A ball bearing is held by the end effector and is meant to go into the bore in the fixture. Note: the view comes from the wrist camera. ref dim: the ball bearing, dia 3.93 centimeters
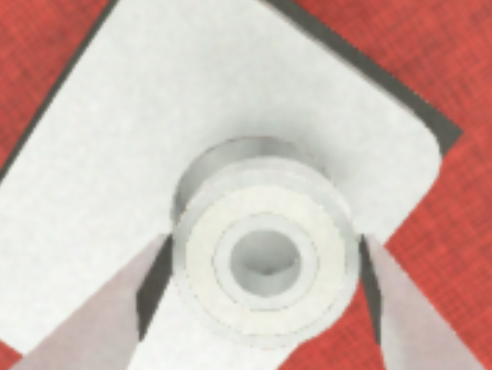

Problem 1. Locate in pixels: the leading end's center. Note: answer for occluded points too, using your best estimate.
(267, 243)
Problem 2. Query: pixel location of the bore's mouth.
(256, 219)
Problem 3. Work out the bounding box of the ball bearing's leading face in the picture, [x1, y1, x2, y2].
[180, 157, 356, 324]
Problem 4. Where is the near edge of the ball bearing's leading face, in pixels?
(268, 157)
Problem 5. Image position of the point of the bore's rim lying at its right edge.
(338, 219)
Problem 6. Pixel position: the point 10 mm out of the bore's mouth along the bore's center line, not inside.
(255, 235)
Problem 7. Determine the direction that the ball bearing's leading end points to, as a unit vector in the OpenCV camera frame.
[0.00, -0.15, 0.99]
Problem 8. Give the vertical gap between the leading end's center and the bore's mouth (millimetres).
13.3 mm
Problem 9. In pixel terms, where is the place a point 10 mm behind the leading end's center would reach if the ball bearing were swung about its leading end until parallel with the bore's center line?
(268, 262)
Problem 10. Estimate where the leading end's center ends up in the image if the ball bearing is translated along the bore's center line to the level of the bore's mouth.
(267, 221)
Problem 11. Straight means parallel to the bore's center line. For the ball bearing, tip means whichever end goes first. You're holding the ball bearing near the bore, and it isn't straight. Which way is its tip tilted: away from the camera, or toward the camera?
away
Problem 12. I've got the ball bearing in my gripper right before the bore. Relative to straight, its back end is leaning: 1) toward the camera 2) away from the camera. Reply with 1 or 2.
1
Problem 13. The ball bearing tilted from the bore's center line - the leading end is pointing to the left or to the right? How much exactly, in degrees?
Right, 2 degrees
